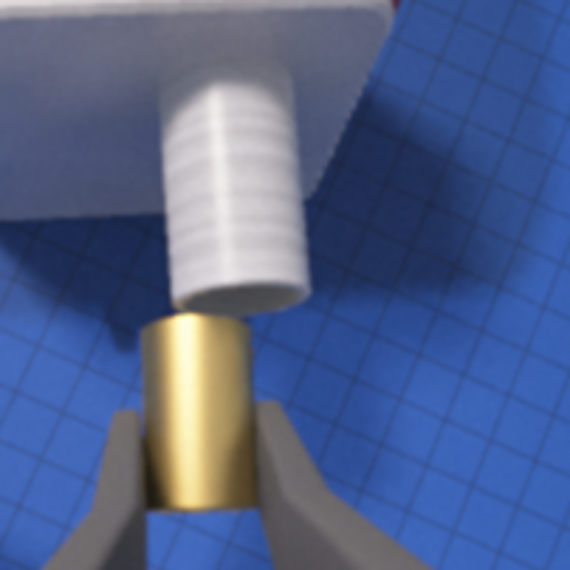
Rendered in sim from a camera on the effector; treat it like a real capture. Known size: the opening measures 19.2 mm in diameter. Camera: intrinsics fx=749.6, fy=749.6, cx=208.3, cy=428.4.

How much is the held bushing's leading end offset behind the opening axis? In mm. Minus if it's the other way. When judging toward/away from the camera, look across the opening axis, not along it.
7
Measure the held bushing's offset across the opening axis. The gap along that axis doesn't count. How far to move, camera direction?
7 mm toward the camera.
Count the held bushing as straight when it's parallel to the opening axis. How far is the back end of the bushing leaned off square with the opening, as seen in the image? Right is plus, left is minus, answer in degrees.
-2°
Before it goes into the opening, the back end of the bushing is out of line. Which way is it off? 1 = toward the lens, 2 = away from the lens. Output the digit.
1
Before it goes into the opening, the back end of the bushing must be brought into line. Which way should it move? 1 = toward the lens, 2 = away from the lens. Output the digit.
2
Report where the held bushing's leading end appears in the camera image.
(197, 332)
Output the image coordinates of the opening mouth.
(241, 301)
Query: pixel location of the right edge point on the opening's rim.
(301, 297)
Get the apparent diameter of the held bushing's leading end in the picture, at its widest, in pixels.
111
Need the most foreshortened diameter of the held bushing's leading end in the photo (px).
29
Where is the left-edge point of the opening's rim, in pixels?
(182, 306)
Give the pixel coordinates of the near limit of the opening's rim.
(242, 285)
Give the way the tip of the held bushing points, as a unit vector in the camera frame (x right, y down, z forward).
[-0.03, -0.99, 0.14]
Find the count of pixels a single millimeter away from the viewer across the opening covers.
1.6
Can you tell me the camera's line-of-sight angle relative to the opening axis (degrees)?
76
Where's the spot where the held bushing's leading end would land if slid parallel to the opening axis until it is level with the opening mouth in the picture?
(195, 315)
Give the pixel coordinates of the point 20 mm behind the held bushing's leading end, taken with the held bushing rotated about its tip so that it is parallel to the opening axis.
(205, 449)
